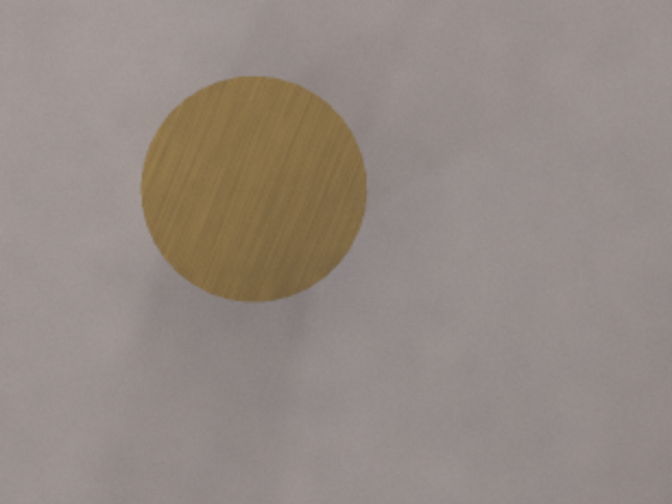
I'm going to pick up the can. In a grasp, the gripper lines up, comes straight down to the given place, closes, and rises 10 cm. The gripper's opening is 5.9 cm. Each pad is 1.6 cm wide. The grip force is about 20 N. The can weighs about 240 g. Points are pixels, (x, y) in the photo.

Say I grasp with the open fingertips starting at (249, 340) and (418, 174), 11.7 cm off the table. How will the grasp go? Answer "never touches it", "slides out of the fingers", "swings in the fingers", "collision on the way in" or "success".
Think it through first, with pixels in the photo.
Way in: clear.
The fingers overlap it by 1.7 cm from their tips.
They meet a corner or a slope.
That's too steep for friction to hold.
Answer: slides out of the fingers
